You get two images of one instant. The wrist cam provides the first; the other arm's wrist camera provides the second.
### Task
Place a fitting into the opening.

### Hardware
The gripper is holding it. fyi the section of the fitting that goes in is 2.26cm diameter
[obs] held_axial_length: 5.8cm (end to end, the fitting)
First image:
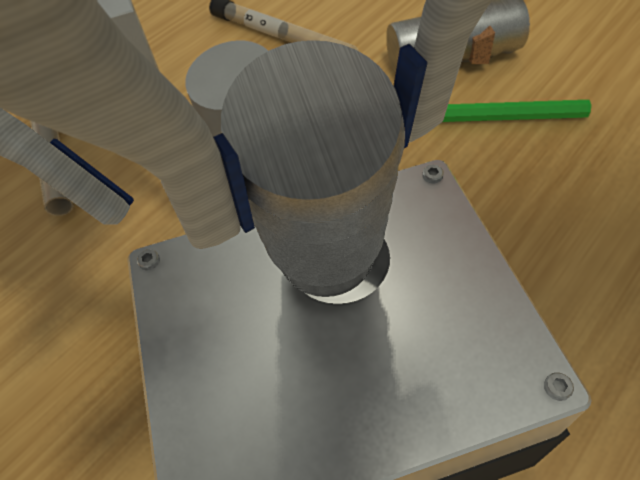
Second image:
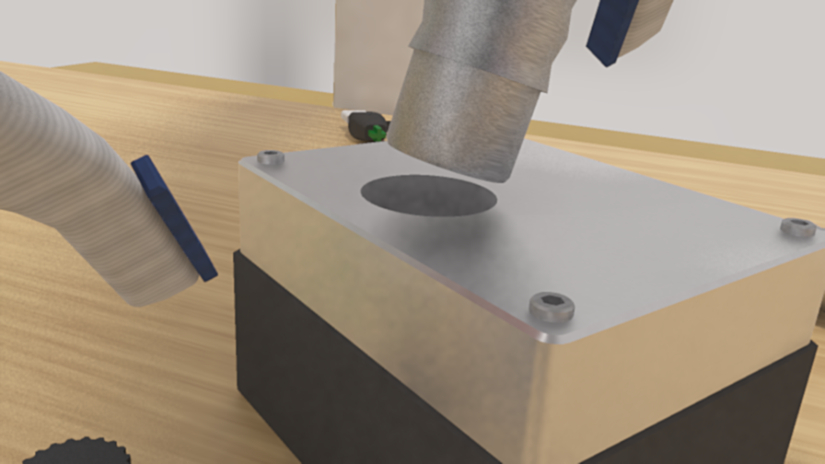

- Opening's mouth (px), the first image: [338, 257]
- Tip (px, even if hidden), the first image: [326, 249]
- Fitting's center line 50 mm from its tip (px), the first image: [313, 146]
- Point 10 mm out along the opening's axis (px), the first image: [336, 234]
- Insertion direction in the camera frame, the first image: [0.08, 0.56, 0.82]
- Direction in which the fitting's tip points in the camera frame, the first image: [0.05, 0.31, 0.95]
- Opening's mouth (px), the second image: [428, 193]
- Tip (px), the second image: [446, 161]
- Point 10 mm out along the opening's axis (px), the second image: [432, 139]
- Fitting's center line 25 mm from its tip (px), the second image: [494, 19]
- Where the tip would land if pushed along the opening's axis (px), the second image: [443, 198]
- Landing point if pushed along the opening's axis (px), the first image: [328, 264]
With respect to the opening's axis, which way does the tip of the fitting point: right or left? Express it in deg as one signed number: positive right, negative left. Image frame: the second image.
-14
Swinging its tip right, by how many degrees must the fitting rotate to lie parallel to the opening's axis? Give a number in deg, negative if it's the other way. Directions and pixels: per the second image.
14
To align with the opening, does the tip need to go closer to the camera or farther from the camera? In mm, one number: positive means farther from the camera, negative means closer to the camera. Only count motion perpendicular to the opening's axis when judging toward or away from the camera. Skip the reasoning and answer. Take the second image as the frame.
2
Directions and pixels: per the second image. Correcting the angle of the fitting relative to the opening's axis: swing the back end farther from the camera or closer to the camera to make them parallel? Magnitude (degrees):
Closer, 8 degrees
